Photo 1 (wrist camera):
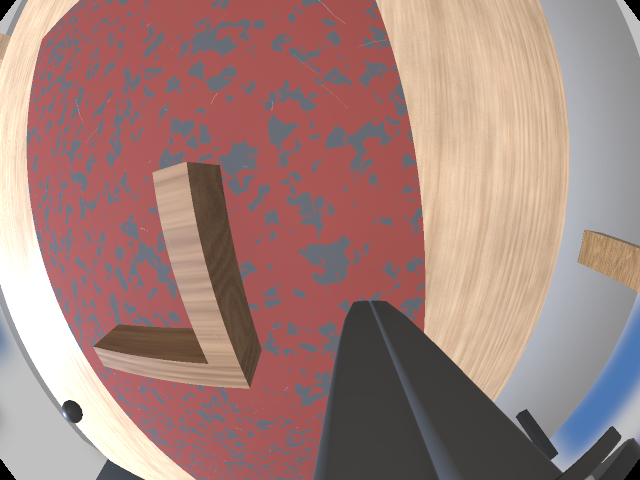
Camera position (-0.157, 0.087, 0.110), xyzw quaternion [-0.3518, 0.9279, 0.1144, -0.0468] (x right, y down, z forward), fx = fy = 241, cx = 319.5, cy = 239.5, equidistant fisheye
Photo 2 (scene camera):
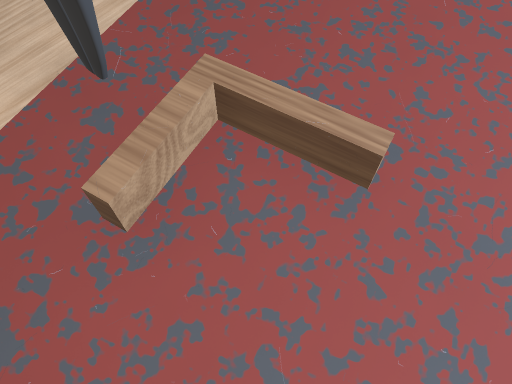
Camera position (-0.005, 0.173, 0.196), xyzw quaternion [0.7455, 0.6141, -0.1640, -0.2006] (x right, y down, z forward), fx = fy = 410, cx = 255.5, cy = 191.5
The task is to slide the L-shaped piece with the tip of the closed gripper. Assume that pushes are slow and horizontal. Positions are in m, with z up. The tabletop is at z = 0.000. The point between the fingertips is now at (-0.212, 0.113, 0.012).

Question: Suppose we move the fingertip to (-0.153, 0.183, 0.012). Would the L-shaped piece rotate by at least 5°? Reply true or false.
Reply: false

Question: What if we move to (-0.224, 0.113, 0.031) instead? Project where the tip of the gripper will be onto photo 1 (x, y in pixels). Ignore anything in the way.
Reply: (396, 340)

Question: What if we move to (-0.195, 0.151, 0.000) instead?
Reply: (292, 321)
